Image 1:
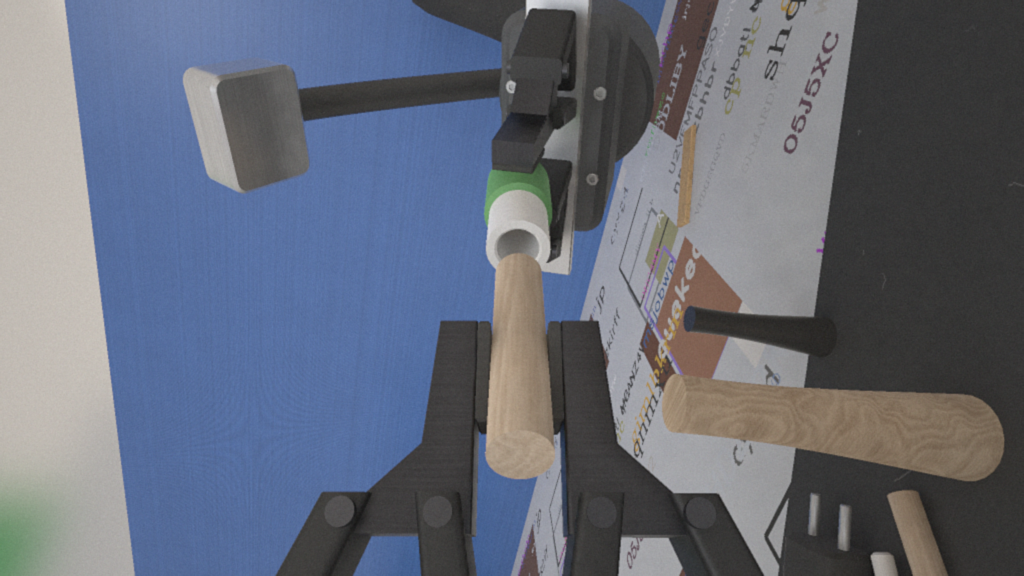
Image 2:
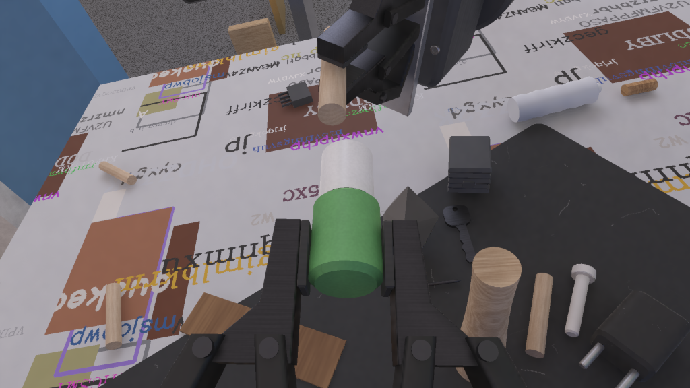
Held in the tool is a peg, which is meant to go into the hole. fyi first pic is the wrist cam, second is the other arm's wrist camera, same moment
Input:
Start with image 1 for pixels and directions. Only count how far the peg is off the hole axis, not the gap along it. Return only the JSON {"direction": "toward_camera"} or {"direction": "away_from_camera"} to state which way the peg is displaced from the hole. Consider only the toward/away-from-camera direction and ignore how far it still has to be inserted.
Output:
{"direction": "toward_camera"}
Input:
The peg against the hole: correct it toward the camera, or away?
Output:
away
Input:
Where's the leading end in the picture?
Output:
(518, 273)
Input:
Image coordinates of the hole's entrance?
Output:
(518, 249)
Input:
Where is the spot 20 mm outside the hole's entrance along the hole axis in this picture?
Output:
(518, 290)
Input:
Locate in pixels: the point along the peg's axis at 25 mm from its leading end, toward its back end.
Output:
(519, 340)
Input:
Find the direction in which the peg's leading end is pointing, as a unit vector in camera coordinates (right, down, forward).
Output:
[0.00, -0.53, 0.85]
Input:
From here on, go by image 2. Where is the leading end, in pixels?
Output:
(332, 114)
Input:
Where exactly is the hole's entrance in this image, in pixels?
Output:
(347, 158)
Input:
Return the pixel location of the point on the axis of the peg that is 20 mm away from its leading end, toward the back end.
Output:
(333, 81)
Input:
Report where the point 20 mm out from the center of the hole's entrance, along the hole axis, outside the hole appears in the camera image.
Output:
(347, 117)
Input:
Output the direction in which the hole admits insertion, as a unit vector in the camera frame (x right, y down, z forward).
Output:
[-0.01, 0.78, -0.62]
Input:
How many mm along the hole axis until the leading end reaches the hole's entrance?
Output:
21.7 mm
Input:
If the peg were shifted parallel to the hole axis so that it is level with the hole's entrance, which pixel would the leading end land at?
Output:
(329, 158)
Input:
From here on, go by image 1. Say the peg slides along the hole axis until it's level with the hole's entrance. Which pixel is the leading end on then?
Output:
(518, 229)
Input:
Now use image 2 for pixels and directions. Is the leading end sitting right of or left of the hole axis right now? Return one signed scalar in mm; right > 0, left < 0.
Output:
-5.7
